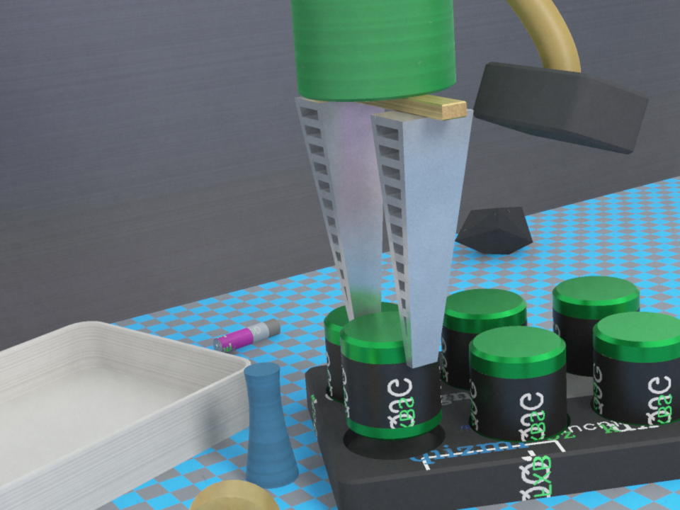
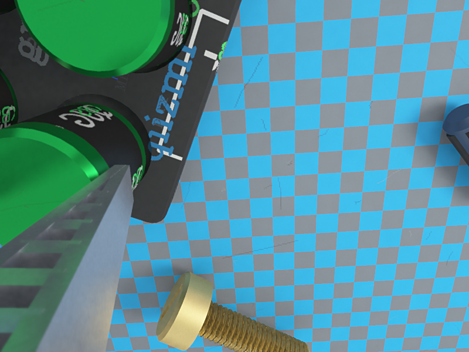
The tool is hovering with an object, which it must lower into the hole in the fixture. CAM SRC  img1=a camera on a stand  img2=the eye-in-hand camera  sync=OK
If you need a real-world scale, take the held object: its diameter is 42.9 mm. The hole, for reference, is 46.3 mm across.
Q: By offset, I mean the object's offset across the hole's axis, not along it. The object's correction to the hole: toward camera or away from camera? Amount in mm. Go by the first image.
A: Away from camera, 1.4 mm.
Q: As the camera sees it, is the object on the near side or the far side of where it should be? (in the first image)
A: the near side
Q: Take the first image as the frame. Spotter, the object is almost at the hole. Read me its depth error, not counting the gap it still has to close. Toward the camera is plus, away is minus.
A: +1.4 mm
